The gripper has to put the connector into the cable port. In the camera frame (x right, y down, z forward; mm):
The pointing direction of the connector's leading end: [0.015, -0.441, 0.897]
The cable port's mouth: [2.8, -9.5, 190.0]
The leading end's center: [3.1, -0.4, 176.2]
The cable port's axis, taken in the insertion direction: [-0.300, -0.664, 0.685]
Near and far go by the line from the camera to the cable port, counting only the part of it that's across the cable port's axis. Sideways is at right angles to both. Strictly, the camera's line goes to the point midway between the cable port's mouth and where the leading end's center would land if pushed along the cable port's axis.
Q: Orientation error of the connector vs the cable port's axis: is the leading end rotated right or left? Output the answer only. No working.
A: Right
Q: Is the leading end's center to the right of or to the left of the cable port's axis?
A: Left
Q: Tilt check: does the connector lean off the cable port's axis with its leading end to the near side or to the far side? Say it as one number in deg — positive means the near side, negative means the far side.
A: -23
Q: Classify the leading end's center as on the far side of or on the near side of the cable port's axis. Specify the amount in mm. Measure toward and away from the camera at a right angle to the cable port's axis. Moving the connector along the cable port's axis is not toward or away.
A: Near side, 4.4 mm
